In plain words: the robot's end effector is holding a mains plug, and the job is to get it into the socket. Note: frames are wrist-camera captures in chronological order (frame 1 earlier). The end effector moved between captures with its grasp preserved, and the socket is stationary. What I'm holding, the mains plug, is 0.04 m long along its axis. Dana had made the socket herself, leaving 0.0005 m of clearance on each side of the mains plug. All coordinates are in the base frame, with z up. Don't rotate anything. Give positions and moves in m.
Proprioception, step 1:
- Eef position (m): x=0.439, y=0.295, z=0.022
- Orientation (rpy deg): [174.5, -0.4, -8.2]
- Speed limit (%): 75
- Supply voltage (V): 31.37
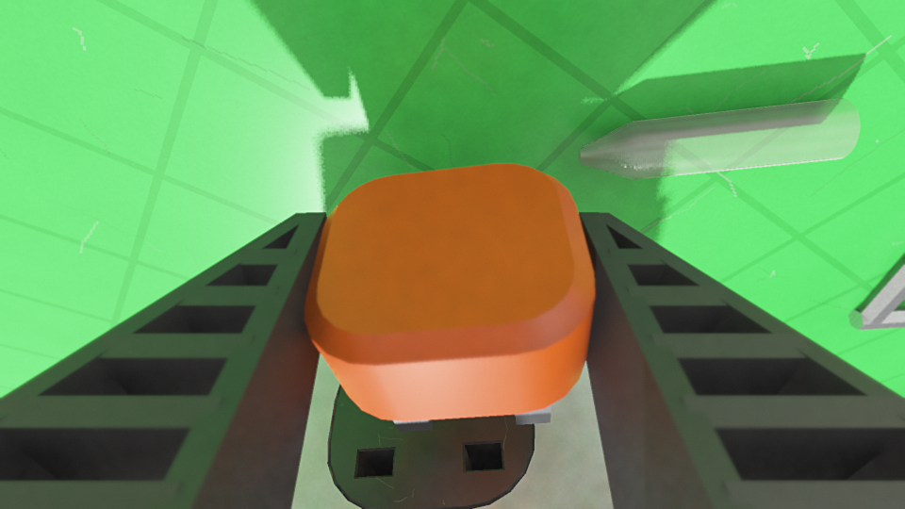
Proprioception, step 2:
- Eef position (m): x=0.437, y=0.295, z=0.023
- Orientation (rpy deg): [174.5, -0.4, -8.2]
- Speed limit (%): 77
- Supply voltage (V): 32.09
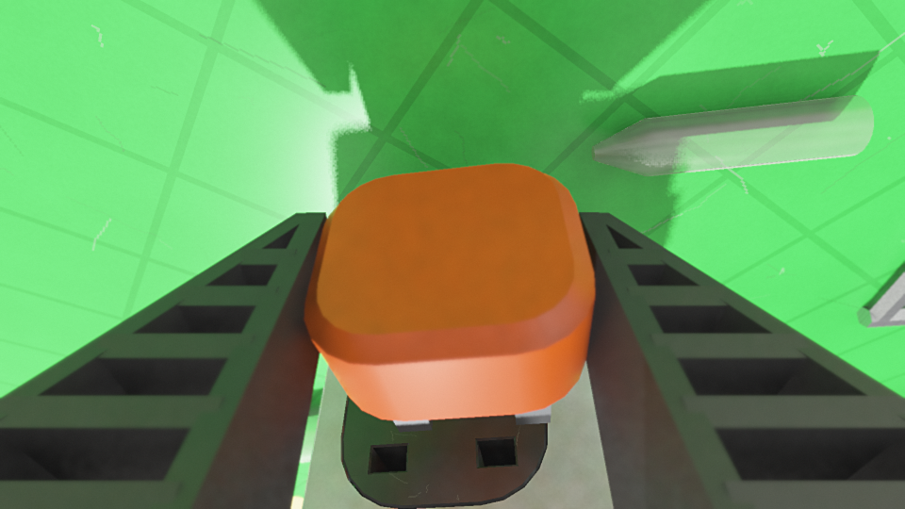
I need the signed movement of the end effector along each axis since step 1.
x=-0.002, y=0.000, z=0.001

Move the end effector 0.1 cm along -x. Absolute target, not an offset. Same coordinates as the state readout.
x=0.436, y=0.295, z=0.023

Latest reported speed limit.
77%
